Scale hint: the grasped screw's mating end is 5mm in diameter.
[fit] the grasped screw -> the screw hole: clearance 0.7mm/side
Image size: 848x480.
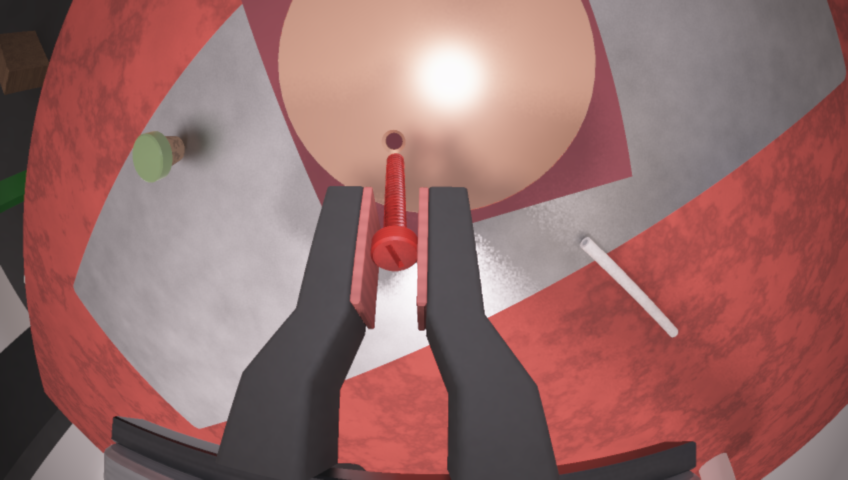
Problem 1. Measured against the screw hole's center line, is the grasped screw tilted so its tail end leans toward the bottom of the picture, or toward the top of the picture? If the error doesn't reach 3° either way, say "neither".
Down
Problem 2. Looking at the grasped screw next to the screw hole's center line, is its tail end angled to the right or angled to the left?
Right
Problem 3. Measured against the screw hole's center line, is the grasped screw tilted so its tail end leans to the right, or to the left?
Right
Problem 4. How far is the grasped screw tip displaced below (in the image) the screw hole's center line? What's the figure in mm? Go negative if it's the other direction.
1
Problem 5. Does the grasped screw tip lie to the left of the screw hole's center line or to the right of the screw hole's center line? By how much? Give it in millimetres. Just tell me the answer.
6 mm right
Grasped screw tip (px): (395, 160)
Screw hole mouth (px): (393, 141)
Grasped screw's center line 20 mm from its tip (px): (395, 204)
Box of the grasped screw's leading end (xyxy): [386, 152, 404, 167]
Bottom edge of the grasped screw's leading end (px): (395, 168)
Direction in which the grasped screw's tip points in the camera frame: [-0.06, -0.68, 0.73]
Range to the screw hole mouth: 12.4 cm
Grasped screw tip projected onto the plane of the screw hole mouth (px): (409, 144)
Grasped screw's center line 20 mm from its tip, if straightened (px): (380, 178)
